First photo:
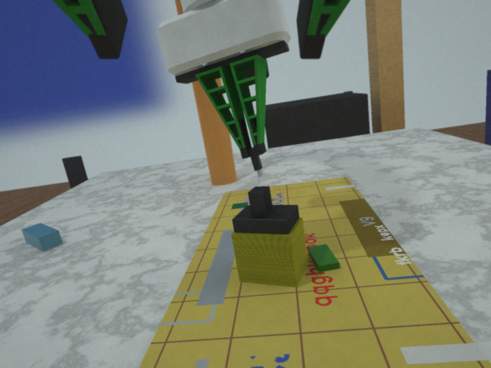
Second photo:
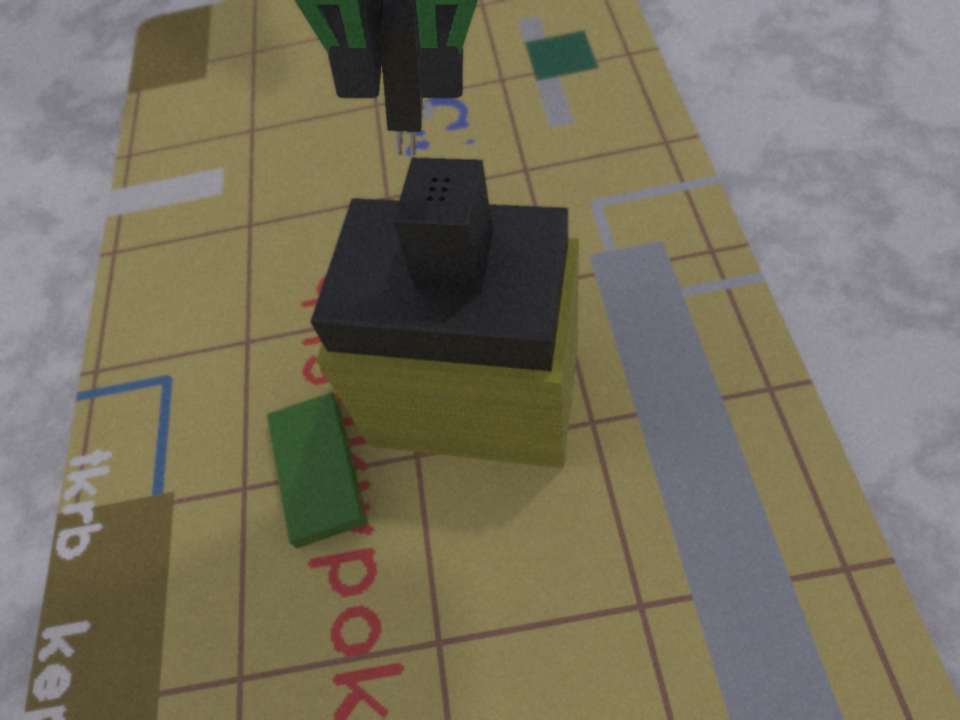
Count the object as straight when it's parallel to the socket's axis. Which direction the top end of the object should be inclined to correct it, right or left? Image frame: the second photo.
It should be inclined to the left.

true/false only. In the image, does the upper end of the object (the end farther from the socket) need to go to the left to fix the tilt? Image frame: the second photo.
true

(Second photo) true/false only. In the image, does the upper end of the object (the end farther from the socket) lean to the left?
false

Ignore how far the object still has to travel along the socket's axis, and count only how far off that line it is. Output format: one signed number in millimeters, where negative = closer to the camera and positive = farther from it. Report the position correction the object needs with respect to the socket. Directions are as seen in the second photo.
-1.0

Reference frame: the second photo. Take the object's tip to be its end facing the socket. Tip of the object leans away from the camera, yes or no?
Yes

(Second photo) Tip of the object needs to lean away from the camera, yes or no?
No

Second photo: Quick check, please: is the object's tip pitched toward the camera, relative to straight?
No

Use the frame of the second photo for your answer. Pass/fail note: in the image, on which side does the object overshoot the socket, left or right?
Left

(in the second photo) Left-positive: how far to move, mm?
-3.8 mm

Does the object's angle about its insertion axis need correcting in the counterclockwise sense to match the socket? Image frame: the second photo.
No.

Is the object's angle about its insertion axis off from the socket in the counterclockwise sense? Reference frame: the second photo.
Yes.
